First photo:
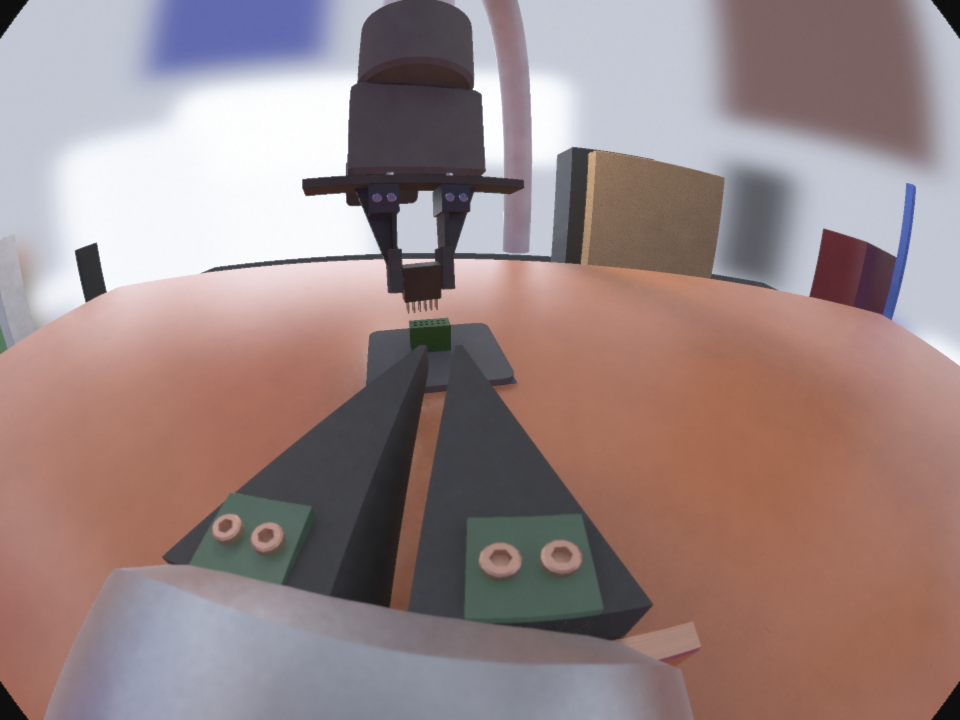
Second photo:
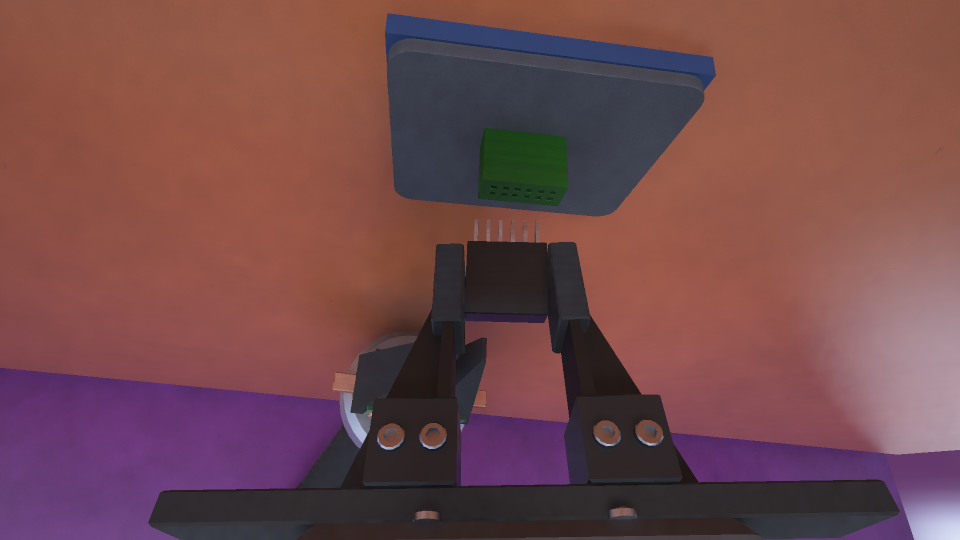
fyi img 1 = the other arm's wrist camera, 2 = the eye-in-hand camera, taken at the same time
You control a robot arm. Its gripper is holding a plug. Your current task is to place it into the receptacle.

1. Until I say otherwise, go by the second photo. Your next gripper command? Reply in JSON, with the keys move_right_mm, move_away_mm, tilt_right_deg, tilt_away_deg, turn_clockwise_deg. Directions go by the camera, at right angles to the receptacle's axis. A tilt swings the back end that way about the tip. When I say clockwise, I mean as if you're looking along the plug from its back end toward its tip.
{"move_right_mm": 4.5, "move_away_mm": -0.8, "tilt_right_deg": 0, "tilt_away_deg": 0, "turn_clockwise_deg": 8}
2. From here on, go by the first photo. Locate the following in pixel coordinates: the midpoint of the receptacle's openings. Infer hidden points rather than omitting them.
(429, 322)
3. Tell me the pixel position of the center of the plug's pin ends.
(422, 310)
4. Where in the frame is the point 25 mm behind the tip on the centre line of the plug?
(421, 270)
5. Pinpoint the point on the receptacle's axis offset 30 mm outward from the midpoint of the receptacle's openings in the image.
(428, 276)
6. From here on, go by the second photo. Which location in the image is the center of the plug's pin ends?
(506, 223)
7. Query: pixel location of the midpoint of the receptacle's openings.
(522, 193)
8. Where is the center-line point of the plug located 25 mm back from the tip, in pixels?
(505, 305)
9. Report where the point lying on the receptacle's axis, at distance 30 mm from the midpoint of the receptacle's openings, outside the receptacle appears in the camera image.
(522, 289)
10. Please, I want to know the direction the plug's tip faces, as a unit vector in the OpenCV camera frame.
[0.03, -0.93, 0.37]
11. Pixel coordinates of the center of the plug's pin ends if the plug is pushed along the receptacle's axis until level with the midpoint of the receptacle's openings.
(507, 195)
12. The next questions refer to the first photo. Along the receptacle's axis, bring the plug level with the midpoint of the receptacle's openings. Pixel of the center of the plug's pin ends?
(422, 324)
